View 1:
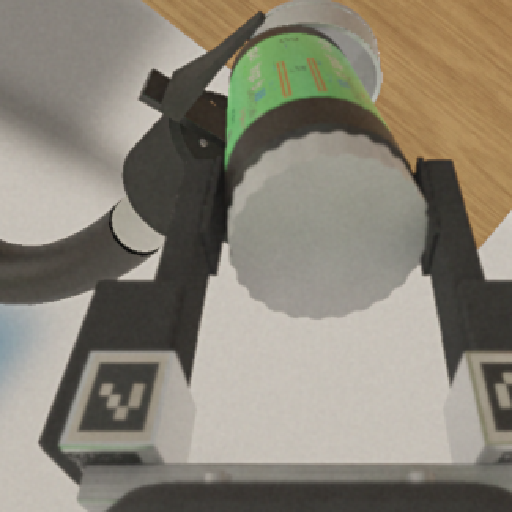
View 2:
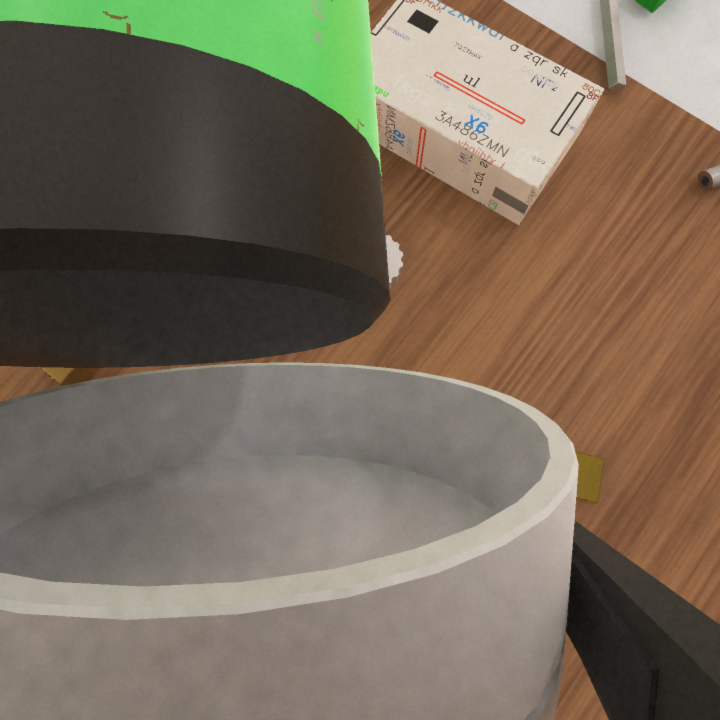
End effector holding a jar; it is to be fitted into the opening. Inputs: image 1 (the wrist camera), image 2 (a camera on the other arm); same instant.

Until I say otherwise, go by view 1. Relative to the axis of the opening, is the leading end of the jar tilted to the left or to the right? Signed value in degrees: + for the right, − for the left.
-8
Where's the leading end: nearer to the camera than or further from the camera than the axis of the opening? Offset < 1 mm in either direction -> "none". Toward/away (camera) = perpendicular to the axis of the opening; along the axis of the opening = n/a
nearer
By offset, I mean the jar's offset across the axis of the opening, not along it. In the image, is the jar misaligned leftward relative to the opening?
Yes
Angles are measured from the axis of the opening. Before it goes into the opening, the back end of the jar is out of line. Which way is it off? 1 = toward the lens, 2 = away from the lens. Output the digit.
1
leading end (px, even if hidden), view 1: (290, 82)
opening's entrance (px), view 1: (311, 82)
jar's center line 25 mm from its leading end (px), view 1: (295, 103)
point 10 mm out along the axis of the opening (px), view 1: (311, 94)
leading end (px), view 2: (127, 337)
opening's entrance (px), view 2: (248, 422)
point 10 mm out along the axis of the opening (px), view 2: (245, 333)
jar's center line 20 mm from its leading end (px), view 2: (122, 159)
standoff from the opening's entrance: 0.010 m
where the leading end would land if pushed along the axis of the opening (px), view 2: (133, 424)
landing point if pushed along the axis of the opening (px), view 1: (291, 69)
